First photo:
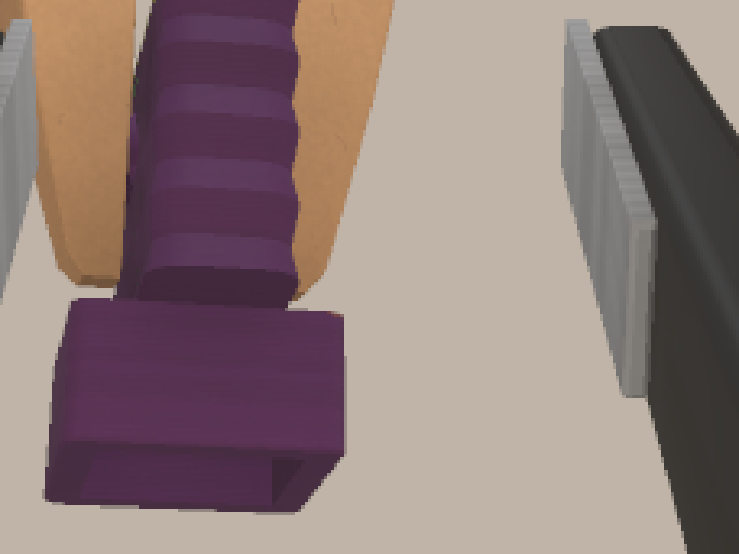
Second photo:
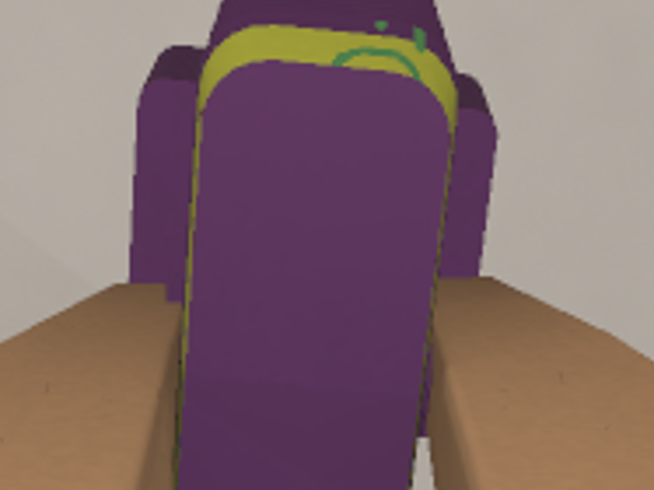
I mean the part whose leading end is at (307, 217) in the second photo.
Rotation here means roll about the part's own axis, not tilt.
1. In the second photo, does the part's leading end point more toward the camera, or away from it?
Away
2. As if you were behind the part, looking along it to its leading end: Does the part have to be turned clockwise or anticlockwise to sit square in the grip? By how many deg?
Anticlockwise, 6 degrees
